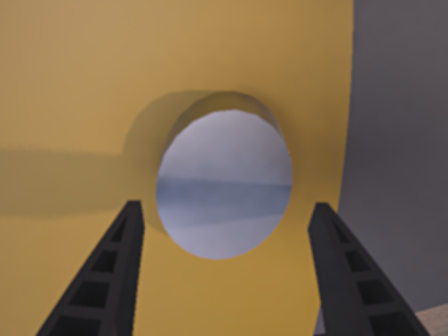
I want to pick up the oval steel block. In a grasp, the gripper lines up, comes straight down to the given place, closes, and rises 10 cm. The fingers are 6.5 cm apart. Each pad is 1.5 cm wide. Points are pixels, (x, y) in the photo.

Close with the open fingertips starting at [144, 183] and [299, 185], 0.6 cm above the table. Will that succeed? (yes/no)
yes
